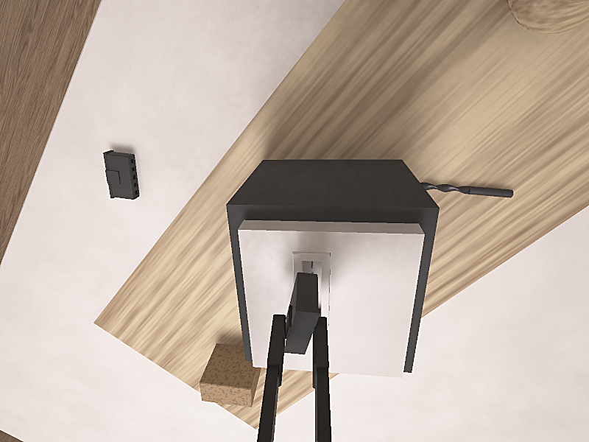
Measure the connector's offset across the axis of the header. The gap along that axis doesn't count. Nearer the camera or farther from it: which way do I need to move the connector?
Farther from it.
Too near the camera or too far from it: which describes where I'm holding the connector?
Too near the camera.
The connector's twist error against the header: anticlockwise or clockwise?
The twist error is clockwise.
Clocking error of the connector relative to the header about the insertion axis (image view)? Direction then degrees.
CW 11 deg
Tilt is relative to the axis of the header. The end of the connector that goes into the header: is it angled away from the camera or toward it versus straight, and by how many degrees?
Toward the camera, 19°
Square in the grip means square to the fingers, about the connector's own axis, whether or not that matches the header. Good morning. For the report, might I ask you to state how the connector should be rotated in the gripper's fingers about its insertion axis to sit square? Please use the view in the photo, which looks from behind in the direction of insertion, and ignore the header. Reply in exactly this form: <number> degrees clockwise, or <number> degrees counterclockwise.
7 degrees counterclockwise
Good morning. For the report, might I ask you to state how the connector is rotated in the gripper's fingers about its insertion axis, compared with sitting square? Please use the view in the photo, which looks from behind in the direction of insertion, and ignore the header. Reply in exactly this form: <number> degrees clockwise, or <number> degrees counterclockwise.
7 degrees clockwise
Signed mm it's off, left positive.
4.3 mm
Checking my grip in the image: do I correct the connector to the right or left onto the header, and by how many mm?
Right, 4.3 mm
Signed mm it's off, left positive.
4.3 mm
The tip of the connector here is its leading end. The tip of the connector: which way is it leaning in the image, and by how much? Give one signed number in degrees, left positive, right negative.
6°
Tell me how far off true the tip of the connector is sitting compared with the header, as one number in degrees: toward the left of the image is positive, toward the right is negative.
6°
